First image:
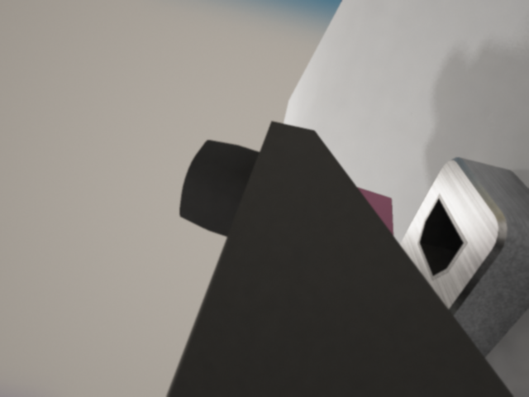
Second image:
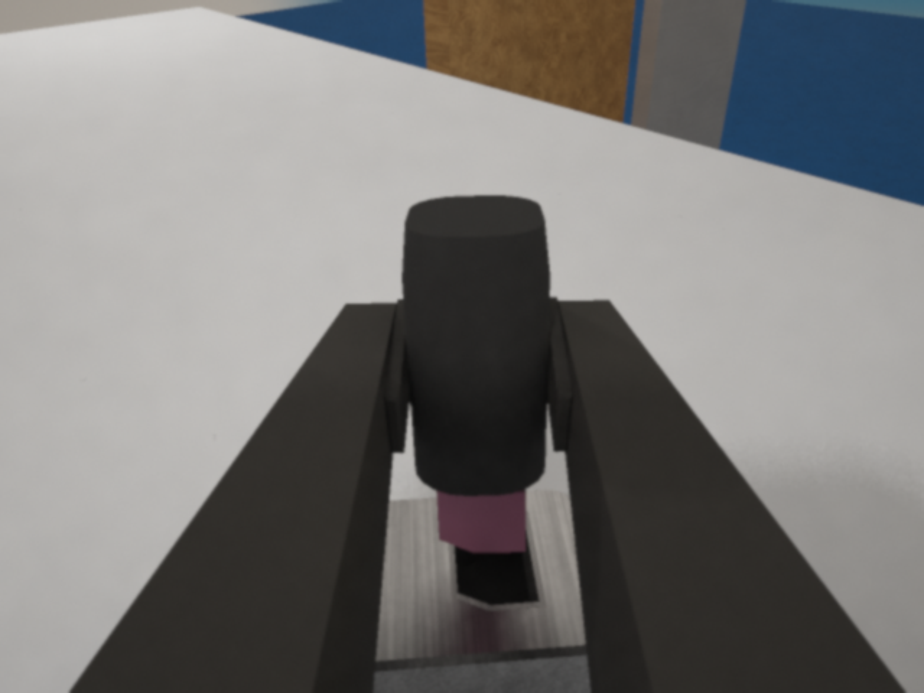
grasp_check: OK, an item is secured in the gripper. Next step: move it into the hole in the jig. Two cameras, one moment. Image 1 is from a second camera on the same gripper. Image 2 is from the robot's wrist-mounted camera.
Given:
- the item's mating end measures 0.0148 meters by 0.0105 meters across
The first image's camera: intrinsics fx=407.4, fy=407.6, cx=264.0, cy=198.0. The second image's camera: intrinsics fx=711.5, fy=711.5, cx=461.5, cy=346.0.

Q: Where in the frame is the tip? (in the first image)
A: (382, 239)

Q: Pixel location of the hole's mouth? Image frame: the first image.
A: (437, 239)

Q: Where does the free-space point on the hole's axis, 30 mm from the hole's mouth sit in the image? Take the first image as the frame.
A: (294, 206)

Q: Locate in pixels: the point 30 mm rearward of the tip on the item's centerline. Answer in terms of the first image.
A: (239, 192)

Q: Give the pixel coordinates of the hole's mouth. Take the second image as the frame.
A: (493, 558)

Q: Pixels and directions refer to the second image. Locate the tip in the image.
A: (481, 513)

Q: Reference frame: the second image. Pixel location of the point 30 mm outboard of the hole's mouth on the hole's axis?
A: (493, 390)

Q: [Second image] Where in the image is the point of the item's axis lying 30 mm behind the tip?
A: (476, 297)

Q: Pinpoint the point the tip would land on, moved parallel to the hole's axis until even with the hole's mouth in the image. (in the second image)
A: (482, 570)

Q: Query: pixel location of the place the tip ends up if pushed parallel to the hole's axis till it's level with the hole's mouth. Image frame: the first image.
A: (436, 251)

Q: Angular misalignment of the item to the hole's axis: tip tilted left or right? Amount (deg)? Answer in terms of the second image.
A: 0°

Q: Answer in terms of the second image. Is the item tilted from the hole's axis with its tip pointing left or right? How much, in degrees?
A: 0°

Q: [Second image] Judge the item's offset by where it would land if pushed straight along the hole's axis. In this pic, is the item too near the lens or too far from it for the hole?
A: Too near

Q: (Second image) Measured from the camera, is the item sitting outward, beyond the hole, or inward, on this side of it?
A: Inward

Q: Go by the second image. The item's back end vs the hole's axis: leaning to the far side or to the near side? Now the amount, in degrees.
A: far side, 9°

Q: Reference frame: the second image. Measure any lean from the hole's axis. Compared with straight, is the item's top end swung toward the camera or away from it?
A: The top end is swung away from the camera.

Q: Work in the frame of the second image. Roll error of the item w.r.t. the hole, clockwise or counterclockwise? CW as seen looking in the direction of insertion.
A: clockwise
